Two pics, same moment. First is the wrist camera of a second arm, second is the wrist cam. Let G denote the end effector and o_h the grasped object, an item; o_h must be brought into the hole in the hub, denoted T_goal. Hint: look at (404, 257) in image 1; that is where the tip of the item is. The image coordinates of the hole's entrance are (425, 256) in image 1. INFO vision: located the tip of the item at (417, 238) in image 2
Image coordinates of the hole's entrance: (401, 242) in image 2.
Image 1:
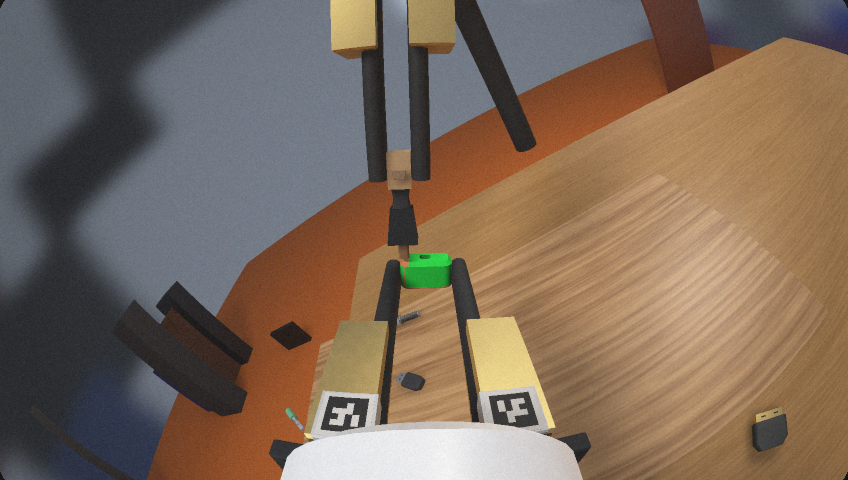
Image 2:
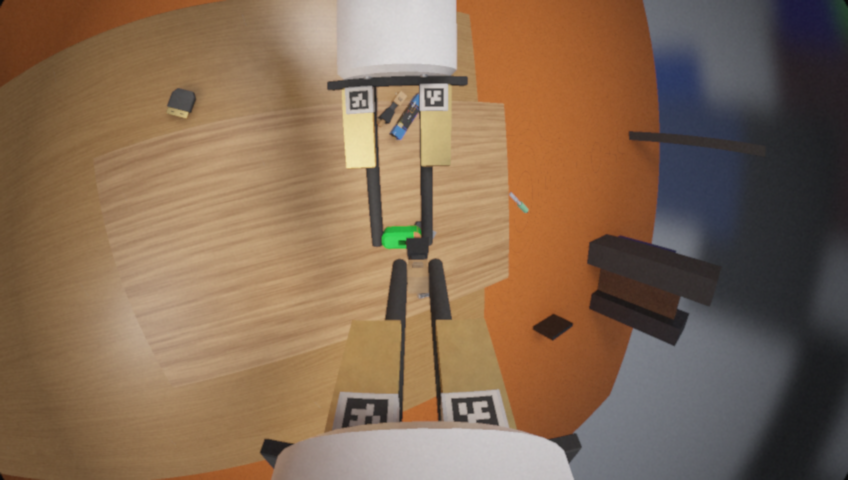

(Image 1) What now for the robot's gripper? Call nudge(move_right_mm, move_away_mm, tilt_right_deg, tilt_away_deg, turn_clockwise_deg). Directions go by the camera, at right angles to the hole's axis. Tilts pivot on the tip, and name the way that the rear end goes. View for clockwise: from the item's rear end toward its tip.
nudge(11.1, 3.2, 0, -4, -1)

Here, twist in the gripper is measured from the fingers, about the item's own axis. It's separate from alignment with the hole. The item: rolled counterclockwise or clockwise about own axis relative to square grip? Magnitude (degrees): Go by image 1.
Hard to tell from this view: somewhere between 11° clockwise and 23° counterclockwise. A closer look or another angle would help.
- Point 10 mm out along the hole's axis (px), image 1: (424, 240)
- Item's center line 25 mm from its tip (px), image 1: (401, 211)
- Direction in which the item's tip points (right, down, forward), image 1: [0.02, 0.92, 0.38]
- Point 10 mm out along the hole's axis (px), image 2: (401, 248)
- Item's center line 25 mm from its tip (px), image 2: (417, 257)
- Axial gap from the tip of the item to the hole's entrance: 2.1 mm
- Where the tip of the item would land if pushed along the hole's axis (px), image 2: (417, 237)
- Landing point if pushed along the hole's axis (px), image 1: (404, 260)

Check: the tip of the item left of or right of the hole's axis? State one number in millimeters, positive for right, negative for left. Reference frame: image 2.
10.7

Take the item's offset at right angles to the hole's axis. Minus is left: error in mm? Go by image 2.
10.7 mm
